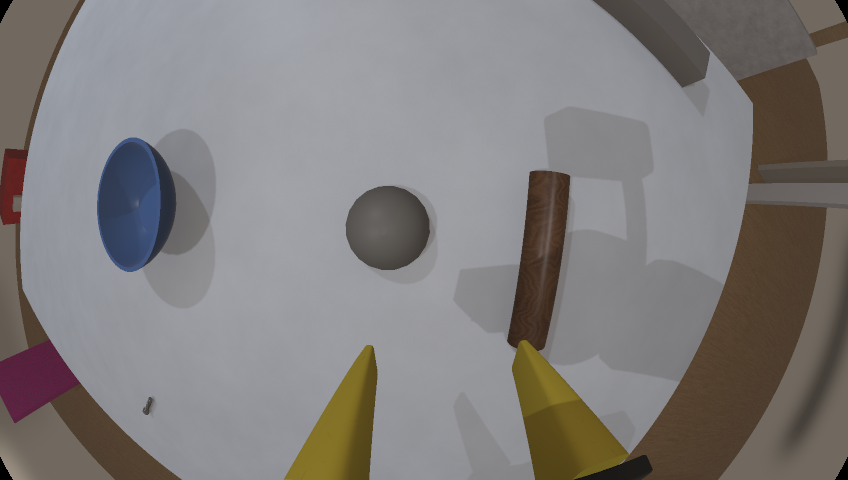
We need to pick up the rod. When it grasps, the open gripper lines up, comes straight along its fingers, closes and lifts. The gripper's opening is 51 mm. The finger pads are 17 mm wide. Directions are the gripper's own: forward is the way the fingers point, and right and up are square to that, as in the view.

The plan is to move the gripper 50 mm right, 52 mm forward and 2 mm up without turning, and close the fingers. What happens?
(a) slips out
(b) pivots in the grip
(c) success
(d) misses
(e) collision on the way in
c

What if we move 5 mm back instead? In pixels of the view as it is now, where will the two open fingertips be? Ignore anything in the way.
(374, 371) and (518, 366)

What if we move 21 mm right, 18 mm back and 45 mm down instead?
(434, 454) and (547, 441)

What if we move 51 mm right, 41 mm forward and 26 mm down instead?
(487, 331) and (572, 324)

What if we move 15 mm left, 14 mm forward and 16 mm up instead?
(335, 300) and (473, 300)

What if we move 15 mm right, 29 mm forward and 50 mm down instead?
(418, 379) and (510, 374)

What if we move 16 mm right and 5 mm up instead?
(420, 350) and (557, 341)

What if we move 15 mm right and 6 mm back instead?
(417, 373) and (556, 362)
